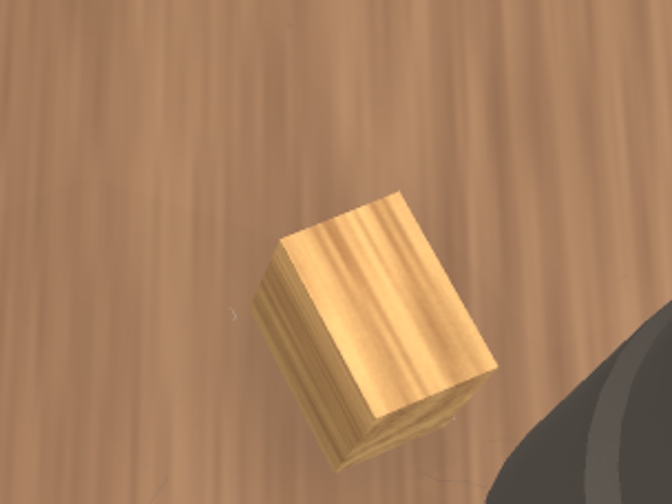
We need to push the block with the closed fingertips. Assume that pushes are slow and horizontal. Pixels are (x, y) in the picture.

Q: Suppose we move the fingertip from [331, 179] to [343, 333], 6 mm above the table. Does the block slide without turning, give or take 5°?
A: Yes.
